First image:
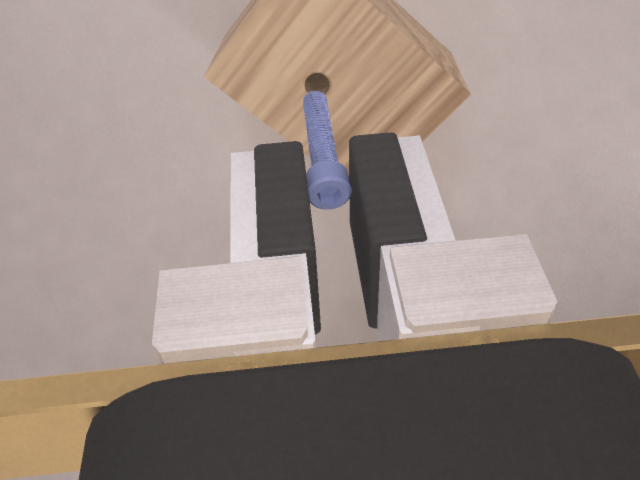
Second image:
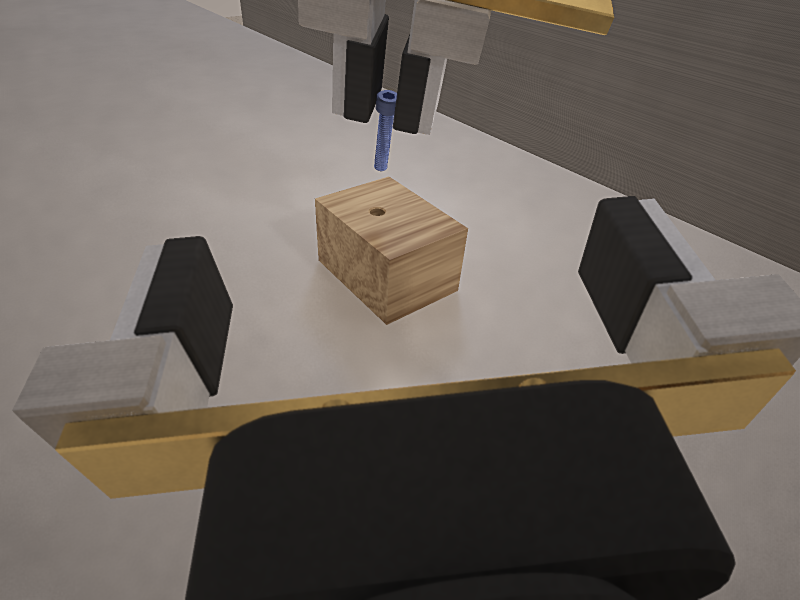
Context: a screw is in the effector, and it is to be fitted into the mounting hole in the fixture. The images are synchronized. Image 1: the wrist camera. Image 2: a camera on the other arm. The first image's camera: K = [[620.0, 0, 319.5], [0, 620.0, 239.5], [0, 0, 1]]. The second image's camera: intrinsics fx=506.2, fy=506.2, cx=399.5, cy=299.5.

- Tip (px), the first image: (314, 100)
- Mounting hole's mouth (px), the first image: (317, 86)
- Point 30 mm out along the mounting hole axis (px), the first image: (313, 132)
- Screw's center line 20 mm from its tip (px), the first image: (322, 151)
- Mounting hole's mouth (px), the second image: (377, 211)
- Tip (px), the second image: (380, 167)
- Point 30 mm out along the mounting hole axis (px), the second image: (379, 148)
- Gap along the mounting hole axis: 20.0 mm
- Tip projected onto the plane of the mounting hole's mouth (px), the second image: (379, 207)
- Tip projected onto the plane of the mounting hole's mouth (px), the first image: (316, 72)
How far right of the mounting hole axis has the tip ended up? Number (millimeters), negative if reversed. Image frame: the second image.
0.9
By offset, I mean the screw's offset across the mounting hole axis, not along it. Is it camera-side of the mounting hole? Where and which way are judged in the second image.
No.
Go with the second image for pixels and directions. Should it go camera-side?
Yes.
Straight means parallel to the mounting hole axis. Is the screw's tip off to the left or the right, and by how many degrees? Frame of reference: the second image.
The left, 4°
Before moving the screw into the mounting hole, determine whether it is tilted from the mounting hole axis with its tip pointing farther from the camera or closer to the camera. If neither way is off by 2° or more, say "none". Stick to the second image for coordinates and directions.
Farther
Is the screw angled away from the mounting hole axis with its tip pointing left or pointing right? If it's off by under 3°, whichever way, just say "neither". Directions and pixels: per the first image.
Left
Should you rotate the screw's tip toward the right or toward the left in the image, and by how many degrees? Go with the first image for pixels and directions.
Toward the right, 8°
